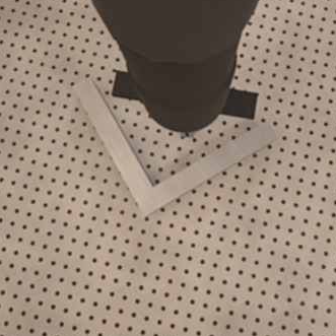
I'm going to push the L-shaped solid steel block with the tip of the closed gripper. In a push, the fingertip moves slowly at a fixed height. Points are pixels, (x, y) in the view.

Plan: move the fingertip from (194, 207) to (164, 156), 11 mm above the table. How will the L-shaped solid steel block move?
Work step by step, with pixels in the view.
In the view, it goes mostly up.
The center of mass is at (163, 154).
The push's line passes through the center of mass.
Pushing up, through the center of mass, slides it with almost no turn.
Answer: It slides along with almost no turn.
